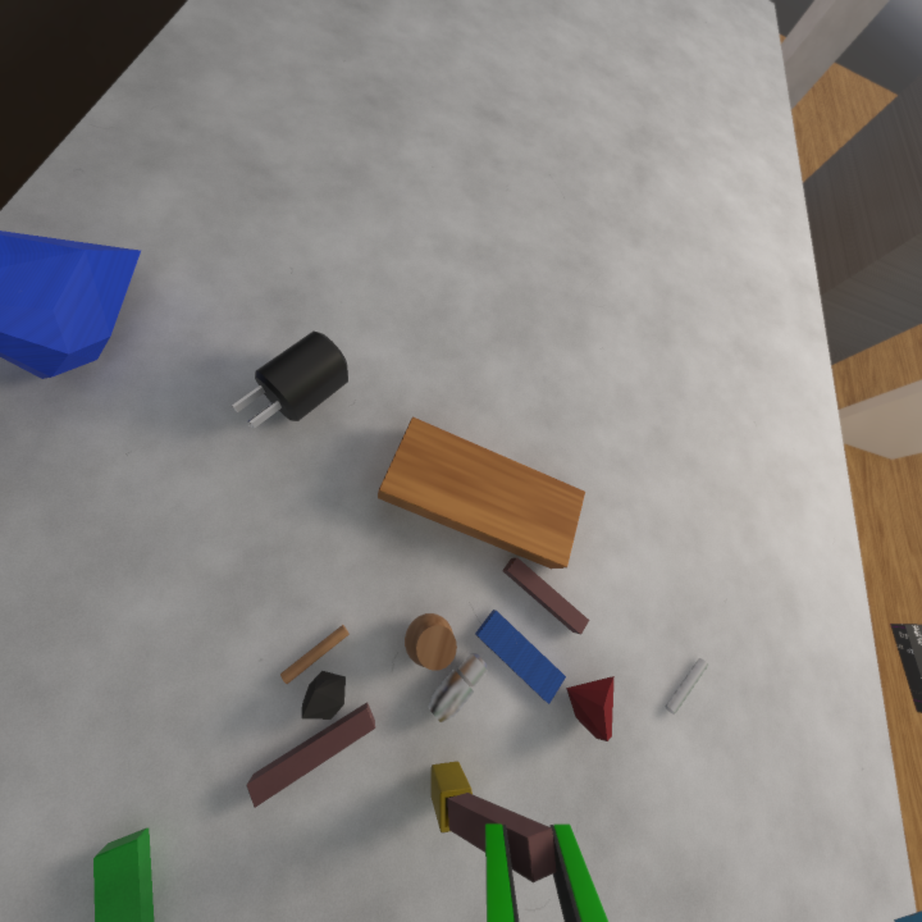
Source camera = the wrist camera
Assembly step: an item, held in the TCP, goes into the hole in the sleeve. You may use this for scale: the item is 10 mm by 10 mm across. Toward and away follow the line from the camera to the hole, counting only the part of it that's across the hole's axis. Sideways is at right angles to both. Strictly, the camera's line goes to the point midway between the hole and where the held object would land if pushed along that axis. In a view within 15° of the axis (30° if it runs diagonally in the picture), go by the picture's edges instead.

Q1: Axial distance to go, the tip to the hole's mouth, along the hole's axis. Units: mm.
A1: 9.2 mm
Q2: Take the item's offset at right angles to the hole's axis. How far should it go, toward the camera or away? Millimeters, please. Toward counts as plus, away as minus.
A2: -4.4 mm
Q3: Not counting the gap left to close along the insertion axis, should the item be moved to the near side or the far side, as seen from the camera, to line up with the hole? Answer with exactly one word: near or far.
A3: far
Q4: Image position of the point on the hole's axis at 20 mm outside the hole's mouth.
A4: (467, 839)
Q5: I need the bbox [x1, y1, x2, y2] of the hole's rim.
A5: [444, 793, 468, 827]
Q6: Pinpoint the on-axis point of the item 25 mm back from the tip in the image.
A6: (489, 826)
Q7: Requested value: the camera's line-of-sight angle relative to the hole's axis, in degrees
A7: 28.2 degrees
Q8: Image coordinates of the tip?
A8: (458, 810)
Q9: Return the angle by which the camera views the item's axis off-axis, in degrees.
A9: 29.7 degrees
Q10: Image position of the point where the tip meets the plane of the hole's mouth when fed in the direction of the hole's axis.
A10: (454, 798)
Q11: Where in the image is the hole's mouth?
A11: (456, 810)
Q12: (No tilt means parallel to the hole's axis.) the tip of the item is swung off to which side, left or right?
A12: left
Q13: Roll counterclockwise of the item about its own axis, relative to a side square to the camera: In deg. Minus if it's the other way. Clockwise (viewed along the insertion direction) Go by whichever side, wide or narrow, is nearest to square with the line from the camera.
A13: +30.0
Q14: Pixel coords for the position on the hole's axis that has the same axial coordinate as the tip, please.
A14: (461, 822)
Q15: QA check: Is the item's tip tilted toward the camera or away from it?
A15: The tip is tilted 5.4° away from the camera.
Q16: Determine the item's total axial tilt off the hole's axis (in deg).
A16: 20.0 degrees
